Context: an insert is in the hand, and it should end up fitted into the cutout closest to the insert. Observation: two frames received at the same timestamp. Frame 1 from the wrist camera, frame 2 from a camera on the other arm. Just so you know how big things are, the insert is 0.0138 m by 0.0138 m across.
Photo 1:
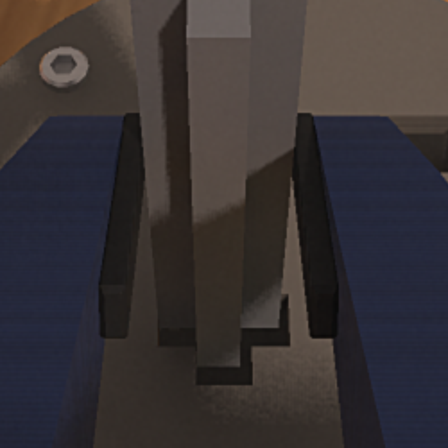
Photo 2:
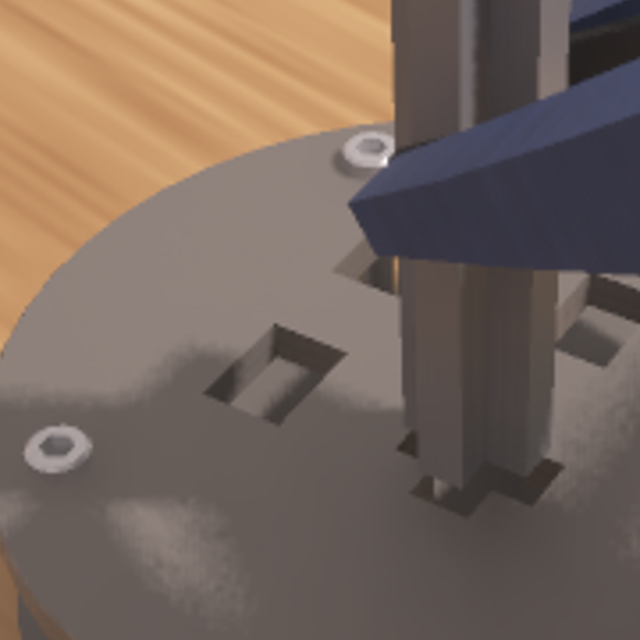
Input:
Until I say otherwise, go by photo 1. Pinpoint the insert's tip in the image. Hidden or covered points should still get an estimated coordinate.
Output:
(218, 308)
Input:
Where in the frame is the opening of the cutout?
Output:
(223, 320)
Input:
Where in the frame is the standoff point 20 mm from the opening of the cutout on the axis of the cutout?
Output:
(224, 242)
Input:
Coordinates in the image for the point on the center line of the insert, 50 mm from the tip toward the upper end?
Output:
(218, 64)
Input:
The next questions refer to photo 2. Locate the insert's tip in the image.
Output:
(476, 437)
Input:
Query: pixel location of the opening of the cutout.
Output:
(479, 457)
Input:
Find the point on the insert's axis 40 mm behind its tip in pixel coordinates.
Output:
(478, 85)
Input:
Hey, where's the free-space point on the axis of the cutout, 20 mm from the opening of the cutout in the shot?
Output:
(480, 299)
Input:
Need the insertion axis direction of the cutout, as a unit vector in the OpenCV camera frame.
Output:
[0.02, 0.68, 0.73]
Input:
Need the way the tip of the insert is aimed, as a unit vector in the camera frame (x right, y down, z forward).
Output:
[0.02, 0.68, 0.73]
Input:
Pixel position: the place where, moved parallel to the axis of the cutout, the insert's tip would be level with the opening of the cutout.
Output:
(476, 461)
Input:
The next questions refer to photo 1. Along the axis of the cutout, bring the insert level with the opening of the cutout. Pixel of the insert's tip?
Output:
(218, 320)
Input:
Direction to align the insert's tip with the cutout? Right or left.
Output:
Right
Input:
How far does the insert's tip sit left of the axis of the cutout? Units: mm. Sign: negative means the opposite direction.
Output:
0.6
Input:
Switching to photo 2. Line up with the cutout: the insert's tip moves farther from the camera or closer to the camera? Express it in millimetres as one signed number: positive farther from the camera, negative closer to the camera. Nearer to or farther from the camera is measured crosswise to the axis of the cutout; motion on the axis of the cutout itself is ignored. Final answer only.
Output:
0.5
